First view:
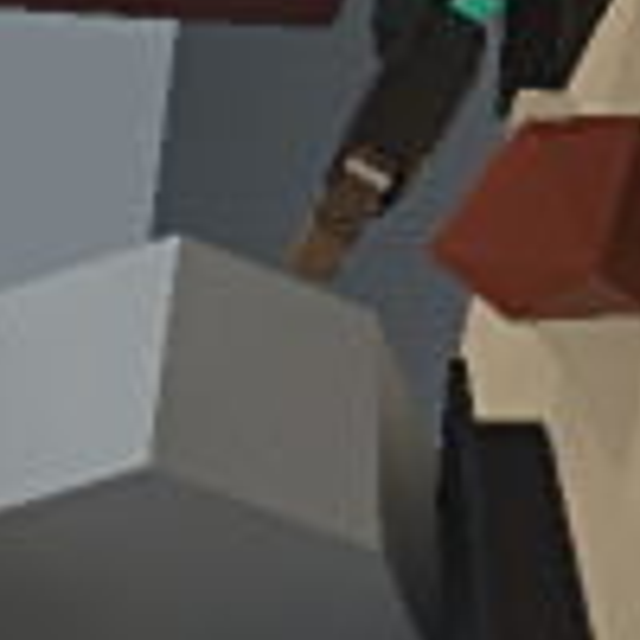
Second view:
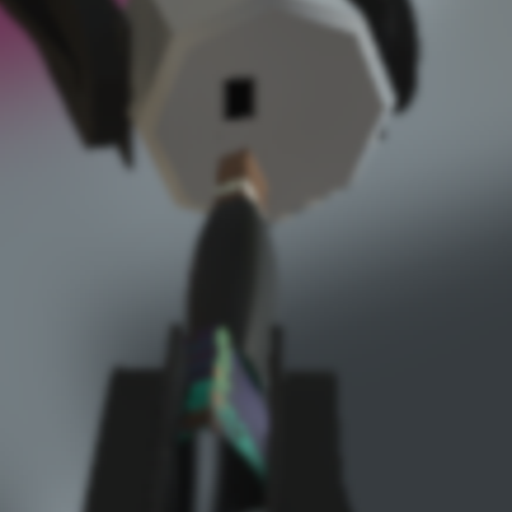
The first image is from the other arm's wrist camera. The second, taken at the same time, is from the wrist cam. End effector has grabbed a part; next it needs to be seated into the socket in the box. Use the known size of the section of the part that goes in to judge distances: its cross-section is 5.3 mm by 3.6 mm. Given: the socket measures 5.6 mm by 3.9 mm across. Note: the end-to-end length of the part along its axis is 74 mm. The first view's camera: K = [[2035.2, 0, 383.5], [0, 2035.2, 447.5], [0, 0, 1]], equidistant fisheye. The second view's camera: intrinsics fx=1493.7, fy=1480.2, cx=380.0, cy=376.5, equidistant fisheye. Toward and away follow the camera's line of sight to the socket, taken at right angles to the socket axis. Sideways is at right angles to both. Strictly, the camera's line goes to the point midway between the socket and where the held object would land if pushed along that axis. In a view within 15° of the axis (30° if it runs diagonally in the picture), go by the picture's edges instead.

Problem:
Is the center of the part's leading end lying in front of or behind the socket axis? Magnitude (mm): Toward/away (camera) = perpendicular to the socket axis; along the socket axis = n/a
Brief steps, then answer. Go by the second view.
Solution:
The second view: tip at (243, 168), socket at (239, 98)
The first view: tip at (317, 256), socket at (246, 408)
Let g be the gap along the axis, d the offset away from the second view's camera, and s the offset to the right in the second view
s ≈ -3.8 mm
In the second view it looks 7.0 mm out along the axis: 0.47 g + 0.88 d + 0.02 s = 7.0
In the first view it looks 11.4 mm out along the axis: 0.57 g - 0.74 d + 0.35 s = 11.4
Solving: g = 19.4 mm, d = -2.3 mm
So: In front, 2.3 mm
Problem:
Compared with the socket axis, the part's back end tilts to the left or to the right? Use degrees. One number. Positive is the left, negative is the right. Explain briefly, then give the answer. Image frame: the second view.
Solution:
Tip at (243, 168)
50 mm back along its center line: (223, 436)
If it were straight, that would be at (388, 424)
The difference has a component of 146.1 px to the left
At about 11.69 px/mm, that's 146.1 / 11.69 = 12.5 mm
Its back end leans asin(12.5 / 50) = 14° that way, so its tip points to the right
So: 14
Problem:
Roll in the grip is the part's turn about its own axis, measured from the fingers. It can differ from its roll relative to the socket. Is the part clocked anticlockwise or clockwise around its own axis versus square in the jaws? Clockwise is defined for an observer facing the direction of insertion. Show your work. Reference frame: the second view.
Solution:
Across its tip, its midline runs from (231, 172) to (255, 163)
Square in the fingers, that would run from (229, 167) to (256, 168)
So it's rolled about 23° anticlockwise
So: Anticlockwise
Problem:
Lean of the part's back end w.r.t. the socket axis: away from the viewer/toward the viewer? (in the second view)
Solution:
Toward
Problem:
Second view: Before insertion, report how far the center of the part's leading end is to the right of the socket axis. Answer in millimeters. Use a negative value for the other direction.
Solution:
-3.8
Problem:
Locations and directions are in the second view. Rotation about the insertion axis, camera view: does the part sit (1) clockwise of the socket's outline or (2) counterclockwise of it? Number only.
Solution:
2
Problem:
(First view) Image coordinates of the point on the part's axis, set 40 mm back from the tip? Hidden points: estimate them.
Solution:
(447, 46)
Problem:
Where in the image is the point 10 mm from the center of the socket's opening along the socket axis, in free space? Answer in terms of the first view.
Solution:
(251, 325)
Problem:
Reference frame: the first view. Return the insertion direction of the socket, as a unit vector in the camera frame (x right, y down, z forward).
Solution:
[0.02, 0.58, -0.81]
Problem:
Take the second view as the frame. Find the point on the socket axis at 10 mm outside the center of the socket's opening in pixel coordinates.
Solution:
(259, 132)
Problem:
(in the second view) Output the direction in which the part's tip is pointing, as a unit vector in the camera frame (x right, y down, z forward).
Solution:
[-0.04, -0.58, 0.82]
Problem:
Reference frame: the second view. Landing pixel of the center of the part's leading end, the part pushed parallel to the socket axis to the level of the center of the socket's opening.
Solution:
(204, 100)
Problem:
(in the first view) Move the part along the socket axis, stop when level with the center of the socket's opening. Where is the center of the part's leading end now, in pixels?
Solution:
(313, 406)
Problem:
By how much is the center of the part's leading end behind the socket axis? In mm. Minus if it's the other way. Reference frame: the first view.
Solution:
-0.3
